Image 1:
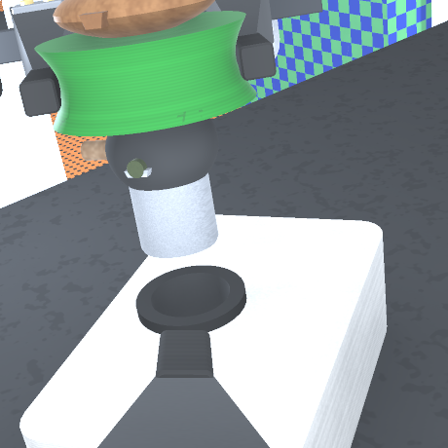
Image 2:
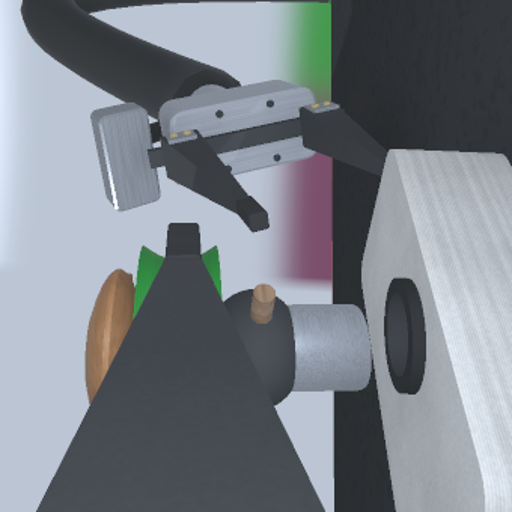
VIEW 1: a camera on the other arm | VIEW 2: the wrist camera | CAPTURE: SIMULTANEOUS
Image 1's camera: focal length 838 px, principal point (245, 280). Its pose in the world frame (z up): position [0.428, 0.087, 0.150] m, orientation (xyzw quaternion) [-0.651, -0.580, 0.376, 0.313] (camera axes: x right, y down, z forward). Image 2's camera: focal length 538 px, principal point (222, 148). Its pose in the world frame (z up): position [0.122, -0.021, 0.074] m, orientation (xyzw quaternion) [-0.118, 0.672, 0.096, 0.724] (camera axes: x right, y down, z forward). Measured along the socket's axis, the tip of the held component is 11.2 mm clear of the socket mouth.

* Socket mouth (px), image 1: (190, 294)
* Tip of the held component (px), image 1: (180, 243)
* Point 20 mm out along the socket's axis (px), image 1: (177, 226)
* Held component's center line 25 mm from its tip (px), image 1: (163, 149)
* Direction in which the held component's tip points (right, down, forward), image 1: [0.14, 0.91, 0.40]
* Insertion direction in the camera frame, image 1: [0.13, 0.84, 0.52]
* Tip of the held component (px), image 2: (358, 345)
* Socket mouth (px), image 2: (397, 333)
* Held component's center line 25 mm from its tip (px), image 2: (258, 347)
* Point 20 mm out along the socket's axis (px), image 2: (319, 328)
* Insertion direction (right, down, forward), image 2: [1.00, 0.04, -0.07]
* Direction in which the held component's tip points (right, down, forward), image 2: [1.00, 0.01, 0.07]
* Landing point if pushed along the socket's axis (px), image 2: (404, 349)
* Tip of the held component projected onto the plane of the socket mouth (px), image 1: (187, 280)

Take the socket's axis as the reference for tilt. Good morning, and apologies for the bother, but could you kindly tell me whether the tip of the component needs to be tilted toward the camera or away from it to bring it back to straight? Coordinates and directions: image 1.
Away

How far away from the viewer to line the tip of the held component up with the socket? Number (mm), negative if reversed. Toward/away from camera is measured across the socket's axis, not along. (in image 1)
-7.2

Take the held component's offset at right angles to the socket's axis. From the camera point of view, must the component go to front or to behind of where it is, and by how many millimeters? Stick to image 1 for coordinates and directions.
To front, 7.2 mm
